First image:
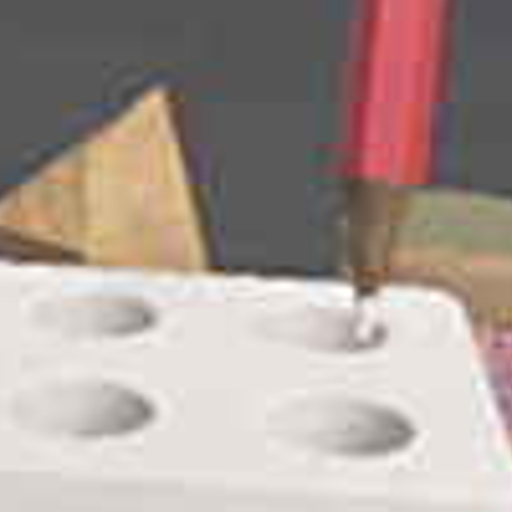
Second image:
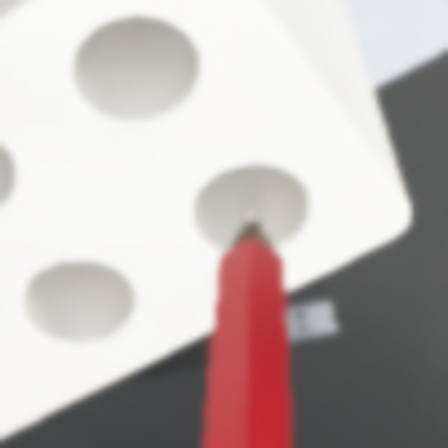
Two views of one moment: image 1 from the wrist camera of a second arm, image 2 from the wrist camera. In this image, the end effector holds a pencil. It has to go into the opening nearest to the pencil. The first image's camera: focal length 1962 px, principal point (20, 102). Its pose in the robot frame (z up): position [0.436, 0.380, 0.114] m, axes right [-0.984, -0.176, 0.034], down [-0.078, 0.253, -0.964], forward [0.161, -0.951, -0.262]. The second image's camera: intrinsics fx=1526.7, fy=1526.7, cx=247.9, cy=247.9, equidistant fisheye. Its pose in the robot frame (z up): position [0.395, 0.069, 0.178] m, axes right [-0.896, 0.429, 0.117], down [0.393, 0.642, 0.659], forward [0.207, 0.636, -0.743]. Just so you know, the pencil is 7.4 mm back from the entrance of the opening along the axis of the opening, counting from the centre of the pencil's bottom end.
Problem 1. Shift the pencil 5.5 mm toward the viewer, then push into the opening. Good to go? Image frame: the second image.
Not yet. That move goes the wrong way. Tilt the pencil's rear end 4.3° to the right and 19.1° away from the viewer, pivoting on its leading end. Shift the pencil 5.5 mm away from the viewer. Then guide it straight in.
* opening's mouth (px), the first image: (338, 423)
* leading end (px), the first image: (362, 339)
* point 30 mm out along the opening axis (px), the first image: (361, 144)
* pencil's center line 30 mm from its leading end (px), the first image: (392, 56)
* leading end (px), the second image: (252, 217)
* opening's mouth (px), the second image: (250, 212)
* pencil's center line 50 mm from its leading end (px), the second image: (249, 422)
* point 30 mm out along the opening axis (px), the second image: (281, 381)
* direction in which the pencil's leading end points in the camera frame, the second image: [0.01, -0.40, 0.92]
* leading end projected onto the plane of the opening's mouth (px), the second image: (245, 179)
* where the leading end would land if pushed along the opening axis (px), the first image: (356, 404)
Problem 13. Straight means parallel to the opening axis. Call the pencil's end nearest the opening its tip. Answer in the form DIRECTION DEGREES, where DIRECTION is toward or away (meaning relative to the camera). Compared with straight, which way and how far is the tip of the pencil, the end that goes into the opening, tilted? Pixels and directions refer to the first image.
toward 19.5
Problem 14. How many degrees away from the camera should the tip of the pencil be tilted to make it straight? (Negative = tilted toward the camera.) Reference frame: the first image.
19.5°
